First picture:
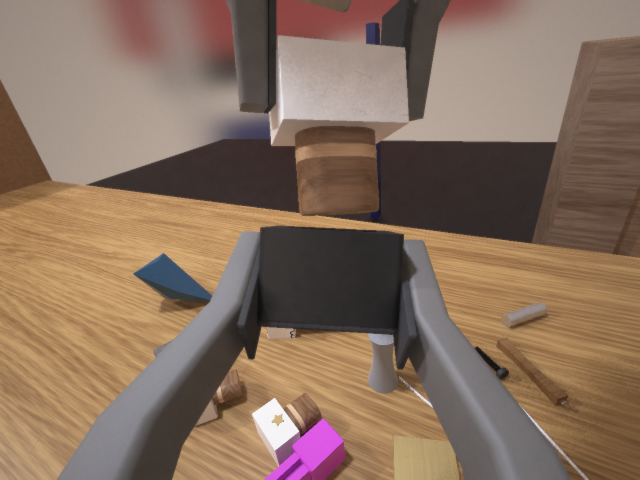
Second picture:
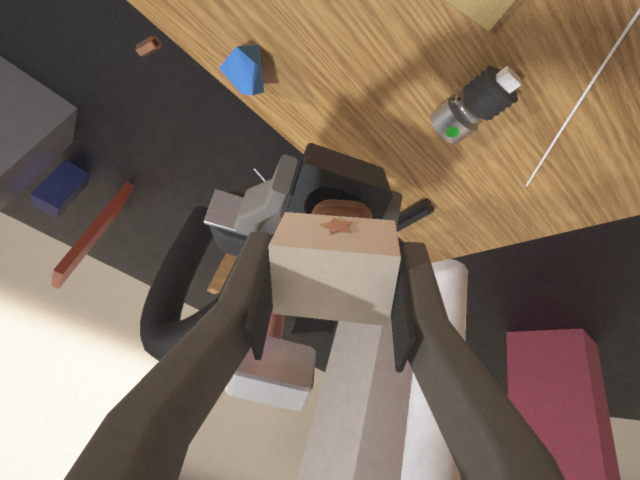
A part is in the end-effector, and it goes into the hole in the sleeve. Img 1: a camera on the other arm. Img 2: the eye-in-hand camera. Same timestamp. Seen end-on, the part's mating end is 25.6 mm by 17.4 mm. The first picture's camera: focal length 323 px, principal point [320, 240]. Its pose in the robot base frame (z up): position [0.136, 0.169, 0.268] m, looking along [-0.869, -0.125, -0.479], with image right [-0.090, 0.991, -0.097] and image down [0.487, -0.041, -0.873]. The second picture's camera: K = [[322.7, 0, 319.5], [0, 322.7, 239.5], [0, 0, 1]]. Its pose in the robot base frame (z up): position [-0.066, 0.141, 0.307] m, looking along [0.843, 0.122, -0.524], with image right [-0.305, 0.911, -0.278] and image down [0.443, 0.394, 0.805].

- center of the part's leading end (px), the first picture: [339, 213]
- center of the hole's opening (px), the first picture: [332, 229]
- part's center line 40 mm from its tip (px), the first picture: [332, 85]
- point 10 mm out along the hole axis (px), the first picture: [333, 197]
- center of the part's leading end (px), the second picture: [341, 218]
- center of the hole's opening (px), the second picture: [336, 210]
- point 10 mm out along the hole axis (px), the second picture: [337, 222]
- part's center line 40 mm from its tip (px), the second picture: [333, 275]
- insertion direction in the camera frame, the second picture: [0.03, -0.57, 0.82]
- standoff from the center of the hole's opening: 5.2 mm
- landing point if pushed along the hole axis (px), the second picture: [341, 212]
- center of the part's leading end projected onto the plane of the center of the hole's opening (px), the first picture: [338, 229]

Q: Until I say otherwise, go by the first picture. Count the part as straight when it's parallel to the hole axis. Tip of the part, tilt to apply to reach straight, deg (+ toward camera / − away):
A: -2°

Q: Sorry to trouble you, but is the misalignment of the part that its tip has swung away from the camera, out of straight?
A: No

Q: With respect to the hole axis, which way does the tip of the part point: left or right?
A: right

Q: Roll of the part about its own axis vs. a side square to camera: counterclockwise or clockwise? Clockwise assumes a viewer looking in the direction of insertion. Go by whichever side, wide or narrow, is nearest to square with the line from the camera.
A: counterclockwise

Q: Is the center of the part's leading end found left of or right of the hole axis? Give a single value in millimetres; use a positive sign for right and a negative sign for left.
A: +2.2

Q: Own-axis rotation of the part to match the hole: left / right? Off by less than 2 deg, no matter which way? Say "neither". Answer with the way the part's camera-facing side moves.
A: left

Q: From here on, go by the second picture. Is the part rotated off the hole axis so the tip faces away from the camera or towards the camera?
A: away

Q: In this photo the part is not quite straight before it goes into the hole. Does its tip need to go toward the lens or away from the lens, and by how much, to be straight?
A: Toward the lens, 4°

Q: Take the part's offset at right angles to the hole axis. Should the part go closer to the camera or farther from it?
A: Closer

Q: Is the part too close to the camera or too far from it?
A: Too far

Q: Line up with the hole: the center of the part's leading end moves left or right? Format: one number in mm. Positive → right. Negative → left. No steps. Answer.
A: -2.1
